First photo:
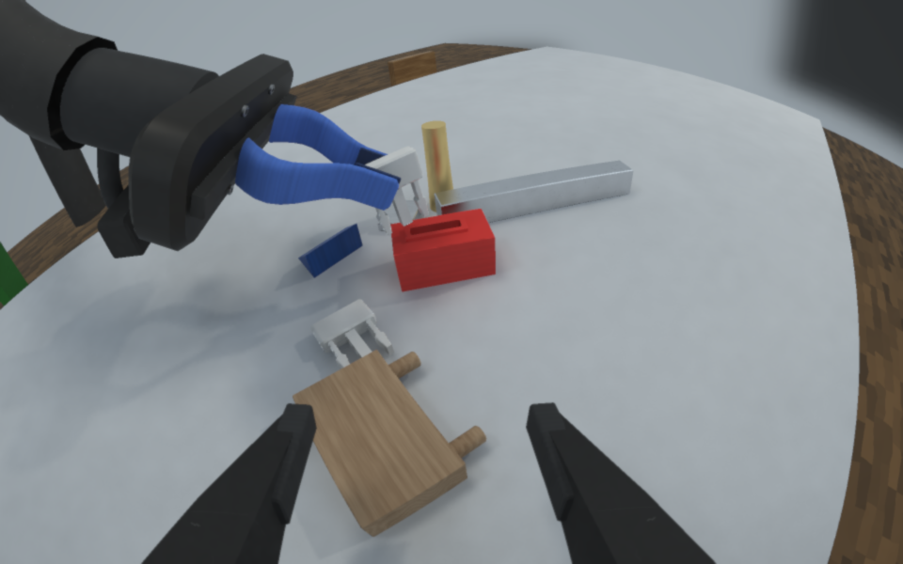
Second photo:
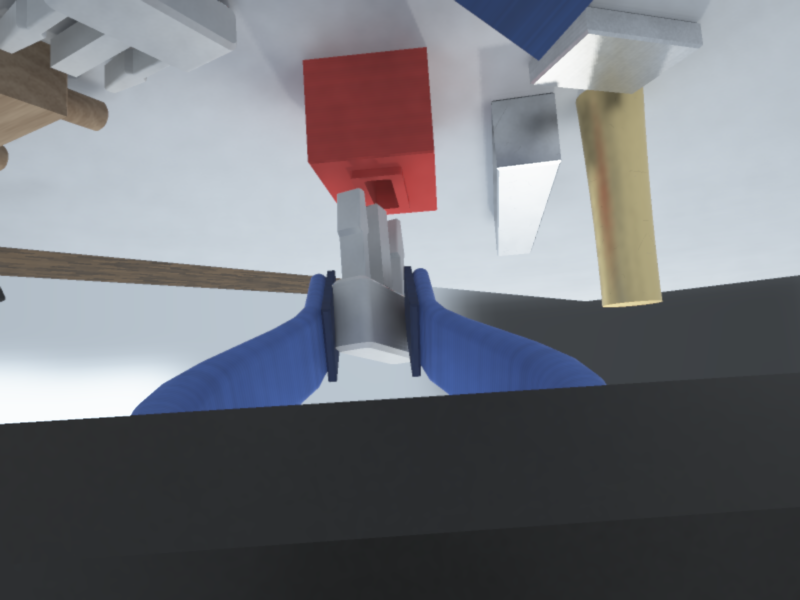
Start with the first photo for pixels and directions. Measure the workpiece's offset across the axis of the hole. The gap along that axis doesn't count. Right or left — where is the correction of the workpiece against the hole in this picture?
Right

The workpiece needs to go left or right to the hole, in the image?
Right

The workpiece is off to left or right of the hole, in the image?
Left

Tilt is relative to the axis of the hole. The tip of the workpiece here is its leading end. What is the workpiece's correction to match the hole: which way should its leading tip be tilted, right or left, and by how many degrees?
Left, 8.0 degrees

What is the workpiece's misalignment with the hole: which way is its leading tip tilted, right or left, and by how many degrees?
Right, 8.0 degrees

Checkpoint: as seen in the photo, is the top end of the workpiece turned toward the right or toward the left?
left

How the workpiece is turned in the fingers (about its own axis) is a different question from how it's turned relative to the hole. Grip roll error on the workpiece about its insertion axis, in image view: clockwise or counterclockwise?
counterclockwise

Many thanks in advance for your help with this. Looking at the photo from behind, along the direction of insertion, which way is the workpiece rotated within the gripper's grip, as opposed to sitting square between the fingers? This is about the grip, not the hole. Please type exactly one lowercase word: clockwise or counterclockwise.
counterclockwise

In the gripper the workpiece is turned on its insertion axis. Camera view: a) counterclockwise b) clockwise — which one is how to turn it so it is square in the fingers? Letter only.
b

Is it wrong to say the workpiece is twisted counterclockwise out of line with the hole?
No

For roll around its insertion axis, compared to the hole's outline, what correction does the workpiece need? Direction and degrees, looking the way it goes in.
Clockwise 18.1°

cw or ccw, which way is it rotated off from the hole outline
ccw

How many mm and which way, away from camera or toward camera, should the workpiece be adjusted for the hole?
2.4 mm away from the camera.

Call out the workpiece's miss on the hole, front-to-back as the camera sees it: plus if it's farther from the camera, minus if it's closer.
-2.4 mm
